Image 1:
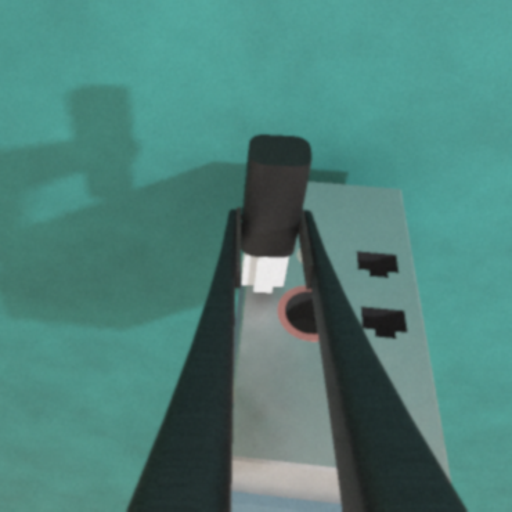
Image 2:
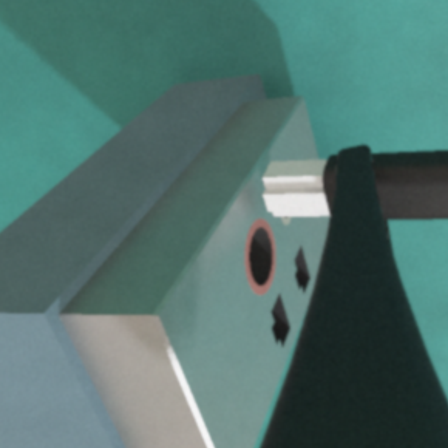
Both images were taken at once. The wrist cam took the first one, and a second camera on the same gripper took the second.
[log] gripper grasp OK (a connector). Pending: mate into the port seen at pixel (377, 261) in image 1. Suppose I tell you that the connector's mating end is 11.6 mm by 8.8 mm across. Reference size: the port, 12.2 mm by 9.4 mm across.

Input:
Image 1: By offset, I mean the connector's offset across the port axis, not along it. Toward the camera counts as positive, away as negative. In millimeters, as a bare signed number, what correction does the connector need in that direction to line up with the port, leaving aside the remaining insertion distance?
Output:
-18

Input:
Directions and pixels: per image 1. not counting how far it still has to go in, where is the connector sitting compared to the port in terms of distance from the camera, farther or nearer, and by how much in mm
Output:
nearer, 18 mm

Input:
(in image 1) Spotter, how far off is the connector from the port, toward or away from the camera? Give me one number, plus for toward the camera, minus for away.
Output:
+18 mm

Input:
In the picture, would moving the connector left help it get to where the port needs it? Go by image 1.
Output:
No

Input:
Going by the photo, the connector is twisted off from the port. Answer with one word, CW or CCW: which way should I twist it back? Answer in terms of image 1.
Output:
CW

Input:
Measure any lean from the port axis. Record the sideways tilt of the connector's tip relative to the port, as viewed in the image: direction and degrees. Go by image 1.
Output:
Left, 2°

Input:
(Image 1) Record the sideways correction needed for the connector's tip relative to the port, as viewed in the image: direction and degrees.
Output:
Right, 2°
